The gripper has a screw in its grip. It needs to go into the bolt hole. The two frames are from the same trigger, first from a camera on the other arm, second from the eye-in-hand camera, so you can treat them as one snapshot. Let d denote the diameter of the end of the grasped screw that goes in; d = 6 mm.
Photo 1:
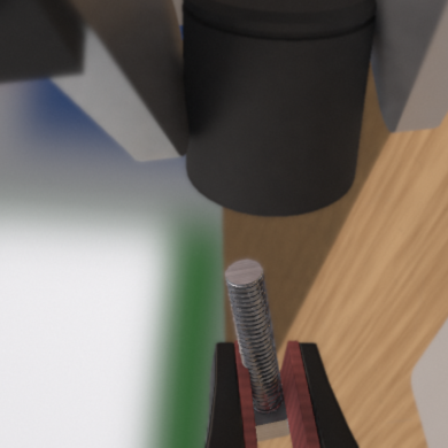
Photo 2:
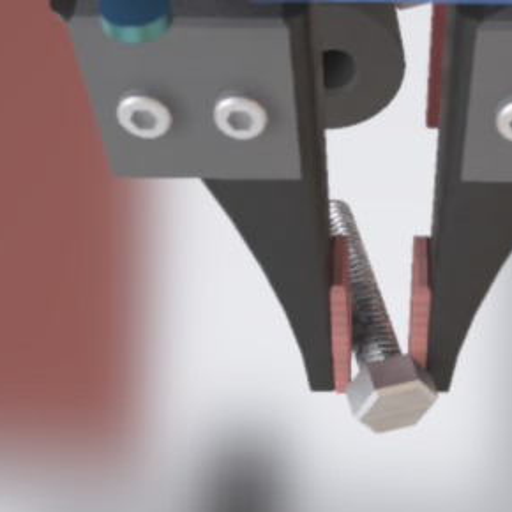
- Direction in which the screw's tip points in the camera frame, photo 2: [-0.27, -0.82, 0.51]
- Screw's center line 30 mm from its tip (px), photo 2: (388, 385)
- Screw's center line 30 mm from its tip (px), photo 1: (267, 402)
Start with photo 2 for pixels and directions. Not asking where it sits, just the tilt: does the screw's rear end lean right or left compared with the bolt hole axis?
Right
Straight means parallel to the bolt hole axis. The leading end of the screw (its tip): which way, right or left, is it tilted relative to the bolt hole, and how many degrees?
Left, 9°
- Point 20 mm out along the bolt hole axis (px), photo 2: (345, 172)
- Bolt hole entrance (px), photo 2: (332, 73)
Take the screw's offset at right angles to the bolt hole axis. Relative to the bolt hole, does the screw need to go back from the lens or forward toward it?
Forward toward the lens, 5 mm.
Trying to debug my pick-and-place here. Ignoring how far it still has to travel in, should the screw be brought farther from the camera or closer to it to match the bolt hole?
Closer
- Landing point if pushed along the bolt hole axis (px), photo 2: (317, 104)
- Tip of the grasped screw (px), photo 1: (243, 271)
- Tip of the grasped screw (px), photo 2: (330, 214)
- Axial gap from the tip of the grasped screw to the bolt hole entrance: 2.2 cm
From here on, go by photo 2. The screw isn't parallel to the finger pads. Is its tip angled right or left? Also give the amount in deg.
Left, 16 degrees
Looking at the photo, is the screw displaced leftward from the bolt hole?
Yes
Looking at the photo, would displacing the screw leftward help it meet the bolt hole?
No
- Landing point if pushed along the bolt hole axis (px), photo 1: (247, 145)
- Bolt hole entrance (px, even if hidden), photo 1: (271, 167)
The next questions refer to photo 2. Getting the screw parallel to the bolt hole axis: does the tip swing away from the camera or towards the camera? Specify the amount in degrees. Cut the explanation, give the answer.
Towards, 1 degree
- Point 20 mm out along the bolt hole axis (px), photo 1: (264, 285)
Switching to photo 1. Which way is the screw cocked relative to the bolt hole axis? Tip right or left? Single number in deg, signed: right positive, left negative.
-9
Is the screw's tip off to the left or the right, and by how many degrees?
The left, 9°
